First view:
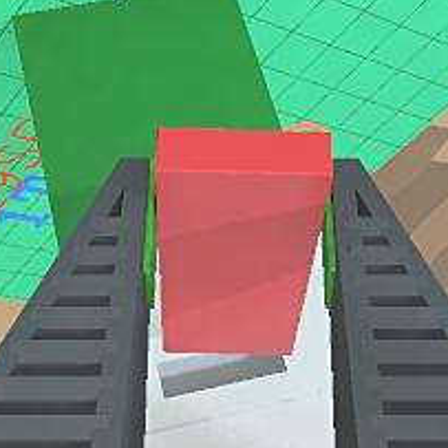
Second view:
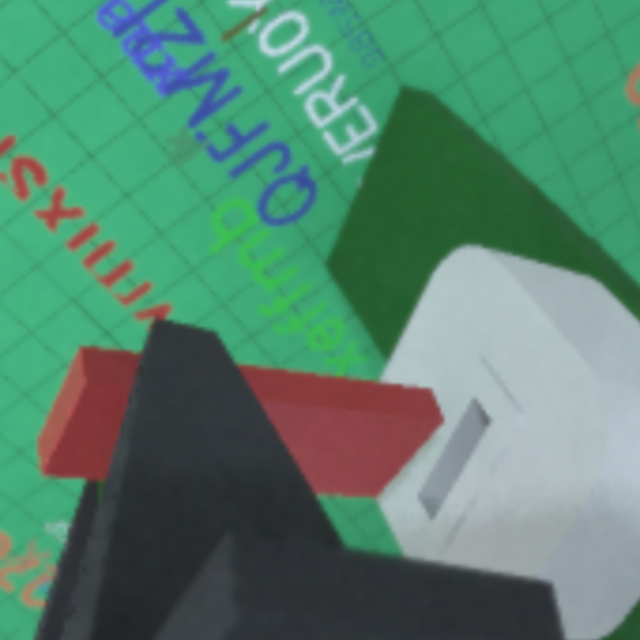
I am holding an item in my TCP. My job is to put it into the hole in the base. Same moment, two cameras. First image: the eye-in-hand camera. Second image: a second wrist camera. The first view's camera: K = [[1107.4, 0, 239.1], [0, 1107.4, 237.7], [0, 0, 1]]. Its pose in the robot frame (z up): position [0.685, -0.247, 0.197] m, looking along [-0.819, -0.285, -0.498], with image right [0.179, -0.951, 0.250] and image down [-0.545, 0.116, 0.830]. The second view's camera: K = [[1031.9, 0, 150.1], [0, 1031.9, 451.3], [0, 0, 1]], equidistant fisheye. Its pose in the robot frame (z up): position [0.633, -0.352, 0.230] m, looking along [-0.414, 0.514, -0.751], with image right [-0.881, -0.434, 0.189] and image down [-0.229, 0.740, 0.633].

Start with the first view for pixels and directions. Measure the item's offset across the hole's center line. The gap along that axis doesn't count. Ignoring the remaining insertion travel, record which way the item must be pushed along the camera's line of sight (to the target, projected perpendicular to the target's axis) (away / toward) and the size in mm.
Toward, 0.9 mm

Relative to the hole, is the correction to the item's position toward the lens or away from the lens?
Toward the lens

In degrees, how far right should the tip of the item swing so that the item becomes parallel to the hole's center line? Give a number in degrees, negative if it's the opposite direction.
1

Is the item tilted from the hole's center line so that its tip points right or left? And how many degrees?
Left, 1 deg

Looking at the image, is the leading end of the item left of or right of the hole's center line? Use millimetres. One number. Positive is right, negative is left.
0.7

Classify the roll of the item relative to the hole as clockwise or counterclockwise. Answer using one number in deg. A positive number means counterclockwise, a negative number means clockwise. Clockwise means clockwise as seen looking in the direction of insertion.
-15

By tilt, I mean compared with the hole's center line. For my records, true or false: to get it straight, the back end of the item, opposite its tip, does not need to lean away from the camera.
False

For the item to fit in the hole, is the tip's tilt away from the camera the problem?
Yes
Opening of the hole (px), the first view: (221, 367)
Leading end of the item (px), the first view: (227, 336)
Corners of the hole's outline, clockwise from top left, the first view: (155, 363), (277, 336), (287, 371), (164, 399)
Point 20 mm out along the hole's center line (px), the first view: (224, 308)
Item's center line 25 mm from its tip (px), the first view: (234, 263)
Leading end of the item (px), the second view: (404, 445)
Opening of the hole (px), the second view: (453, 459)
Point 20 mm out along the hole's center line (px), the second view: (340, 444)
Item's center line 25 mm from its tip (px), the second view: (255, 431)
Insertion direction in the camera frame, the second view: [0.94, 0.11, 0.33]
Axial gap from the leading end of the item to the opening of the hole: 9.1 mm
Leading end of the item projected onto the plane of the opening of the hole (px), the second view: (453, 452)
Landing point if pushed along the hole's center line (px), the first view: (226, 362)

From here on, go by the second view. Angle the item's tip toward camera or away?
toward
